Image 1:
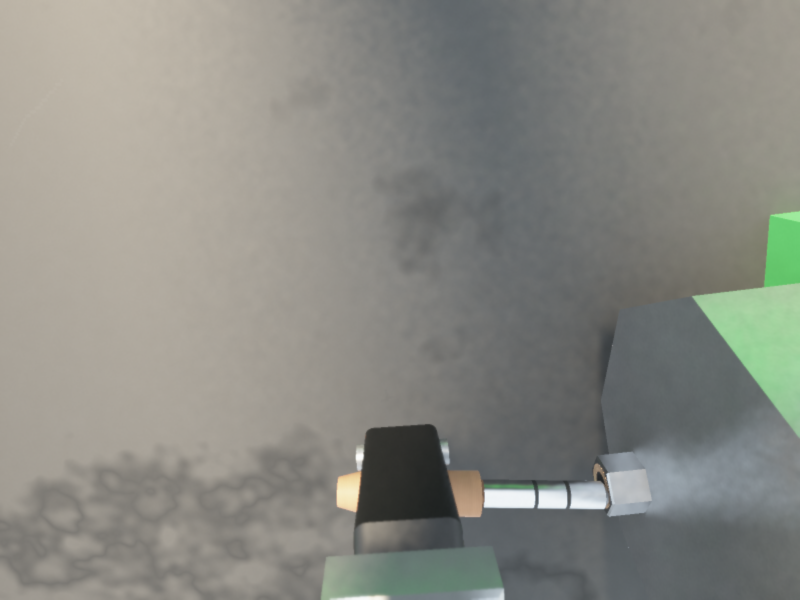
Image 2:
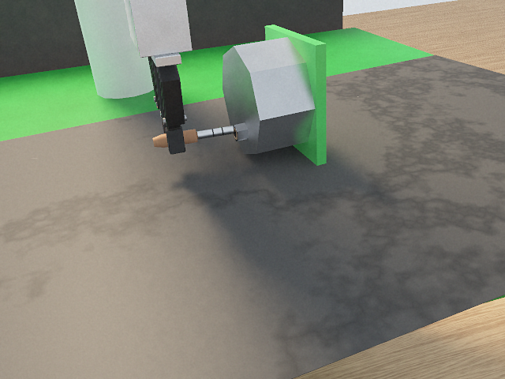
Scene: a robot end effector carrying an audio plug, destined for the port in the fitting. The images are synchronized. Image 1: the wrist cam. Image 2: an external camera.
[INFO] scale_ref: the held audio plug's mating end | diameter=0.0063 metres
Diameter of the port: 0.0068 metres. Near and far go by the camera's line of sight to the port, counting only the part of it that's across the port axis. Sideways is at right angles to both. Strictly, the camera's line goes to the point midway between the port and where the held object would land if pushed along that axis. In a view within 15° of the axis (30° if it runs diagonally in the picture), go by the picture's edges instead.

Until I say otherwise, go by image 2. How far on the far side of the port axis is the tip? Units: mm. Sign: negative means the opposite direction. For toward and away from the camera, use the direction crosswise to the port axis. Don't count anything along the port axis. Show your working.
Image 2: tip at (234, 129), port at (235, 133)
Image 1: tip at (604, 495), port at (601, 485)
Let g be the gap along the axis, d the offset away from image 2's camera, and s the offset downward in image 2
s ≈ -3.1 mm
In image 2 it looks 0.1 mm out along the axis: 0.96 g + 0.27 d = 0.1
In image 1 it looks 2.1 mm across the axis (down is positive): -0.96 d - 0.27 s = 2.1
Solving: g = 0.5 mm, d = -1.3 mm
Answer: -1.3

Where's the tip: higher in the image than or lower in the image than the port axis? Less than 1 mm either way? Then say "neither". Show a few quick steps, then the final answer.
Tip at (234, 129), port at (235, 133)
Gap along the axis ≈ 0.5 mm
Pushed straight in, it lands at (234, 129)
Its miss has a component of 4.0 px toward the top of the picture
Scale that way ≈ 1.28 px/mm
Offset = 4.0 / 1.28 = 3.1 mm
Answer: Higher

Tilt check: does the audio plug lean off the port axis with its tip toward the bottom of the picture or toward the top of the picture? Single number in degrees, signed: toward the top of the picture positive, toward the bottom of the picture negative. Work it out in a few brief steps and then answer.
Tip at (234, 129)
50 mm back along its center line: (170, 139)
If it were straight, that would be at (172, 142)
The difference has a component of 3.4 px toward the top of the picture
At about 1.32 px/mm, that's 3.4 / 1.32 = 2.6 mm
Its back end leans asin(2.6 / 50) = 3° that way, so its tip points toward the bottom of the picture
Answer: -3

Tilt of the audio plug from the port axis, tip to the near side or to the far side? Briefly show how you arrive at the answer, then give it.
If it were straight, the audio plug would be seen about 75° from end-on
It's seen about 82° from end-on
Its back end leans 82 - 75 = 7° to the far side, so its tip points to the near side
Answer: Near side
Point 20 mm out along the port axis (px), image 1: (519, 494)
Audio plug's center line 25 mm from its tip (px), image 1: (499, 493)
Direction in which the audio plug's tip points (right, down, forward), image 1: [1.00, 0.01, 0.00]
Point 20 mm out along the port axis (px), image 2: (210, 138)
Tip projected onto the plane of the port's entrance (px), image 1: (606, 494)
